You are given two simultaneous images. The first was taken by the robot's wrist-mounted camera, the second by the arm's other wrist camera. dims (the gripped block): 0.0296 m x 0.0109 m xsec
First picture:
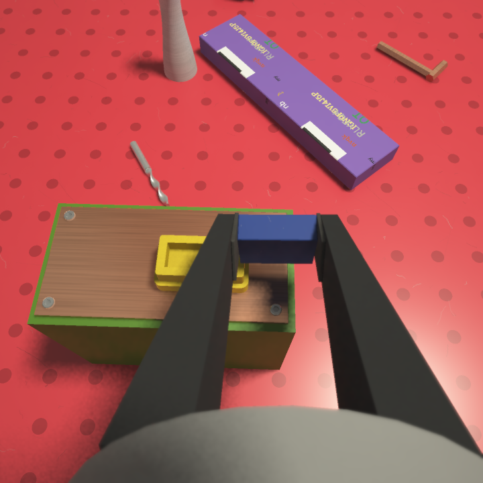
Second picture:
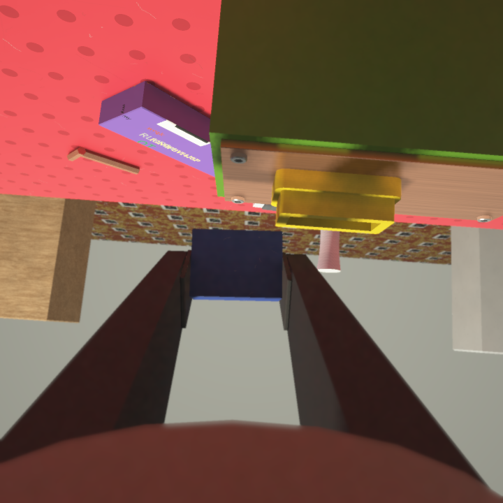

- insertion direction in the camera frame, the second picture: [0.07, -0.98, 0.19]
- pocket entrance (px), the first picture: (200, 255)
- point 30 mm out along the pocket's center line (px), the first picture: (194, 222)
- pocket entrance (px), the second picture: (331, 224)
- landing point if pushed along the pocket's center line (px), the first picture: (275, 257)
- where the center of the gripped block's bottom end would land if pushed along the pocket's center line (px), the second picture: (238, 217)
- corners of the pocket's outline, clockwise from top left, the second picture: (289, 216), (381, 223), (370, 231), (286, 224)
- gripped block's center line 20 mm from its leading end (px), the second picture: (236, 292)
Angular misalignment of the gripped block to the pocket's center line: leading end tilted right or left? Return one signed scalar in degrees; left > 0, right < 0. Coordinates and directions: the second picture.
3
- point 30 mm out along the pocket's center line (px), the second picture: (328, 312)
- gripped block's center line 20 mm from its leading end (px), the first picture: (277, 229)
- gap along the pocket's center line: 6 mm
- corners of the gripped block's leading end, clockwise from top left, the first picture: (241, 240), (311, 240), (312, 264), (240, 263)
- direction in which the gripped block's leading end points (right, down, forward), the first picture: [0.05, 0.45, 0.89]
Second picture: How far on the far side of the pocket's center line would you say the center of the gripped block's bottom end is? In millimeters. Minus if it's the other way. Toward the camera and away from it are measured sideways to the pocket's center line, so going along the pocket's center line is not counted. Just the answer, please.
-3
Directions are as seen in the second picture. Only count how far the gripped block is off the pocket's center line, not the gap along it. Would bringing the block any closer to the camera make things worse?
Yes
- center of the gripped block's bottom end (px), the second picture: (237, 233)
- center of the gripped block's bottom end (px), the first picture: (276, 252)
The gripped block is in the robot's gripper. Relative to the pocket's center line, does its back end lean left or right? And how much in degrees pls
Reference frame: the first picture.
left, 3°
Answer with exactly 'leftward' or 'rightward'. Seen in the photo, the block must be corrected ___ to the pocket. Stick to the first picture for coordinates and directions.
leftward
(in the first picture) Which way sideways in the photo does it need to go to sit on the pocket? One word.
left
